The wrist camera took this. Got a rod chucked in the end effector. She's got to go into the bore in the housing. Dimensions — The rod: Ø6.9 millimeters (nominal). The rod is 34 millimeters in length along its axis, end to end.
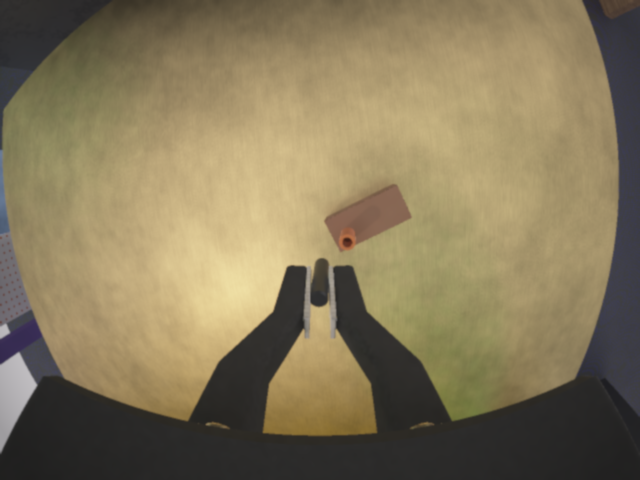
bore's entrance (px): [347, 242]
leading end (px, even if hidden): [321, 264]
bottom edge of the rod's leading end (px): [321, 269]
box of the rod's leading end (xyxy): [316, 258, 327, 269]
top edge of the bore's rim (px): [347, 237]
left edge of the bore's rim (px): [342, 242]
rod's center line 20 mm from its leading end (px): [320, 282]
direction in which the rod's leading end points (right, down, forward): [0.04, -0.29, 0.96]
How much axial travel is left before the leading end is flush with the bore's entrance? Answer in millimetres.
Can't tell exactly from nearly end-on: probably 55 to 75 mm. A side view would help.
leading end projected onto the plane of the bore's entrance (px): [332, 231]
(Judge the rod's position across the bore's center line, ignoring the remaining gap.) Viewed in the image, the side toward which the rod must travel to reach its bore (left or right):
Right
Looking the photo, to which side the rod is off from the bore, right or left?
Left
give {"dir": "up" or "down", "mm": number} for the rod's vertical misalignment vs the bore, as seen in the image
{"dir": "up", "mm": 7.7}
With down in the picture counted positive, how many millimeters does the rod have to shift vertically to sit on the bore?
7.7 mm
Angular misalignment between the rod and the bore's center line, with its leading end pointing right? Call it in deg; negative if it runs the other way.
-4.4
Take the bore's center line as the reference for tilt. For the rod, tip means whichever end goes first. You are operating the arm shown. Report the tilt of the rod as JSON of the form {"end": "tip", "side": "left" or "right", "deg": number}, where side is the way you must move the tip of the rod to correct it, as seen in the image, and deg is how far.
{"end": "tip", "side": "right", "deg": 4.4}
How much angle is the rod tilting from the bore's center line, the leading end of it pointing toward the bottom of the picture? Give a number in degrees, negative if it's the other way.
-2.9
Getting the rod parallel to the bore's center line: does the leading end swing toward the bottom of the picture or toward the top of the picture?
down
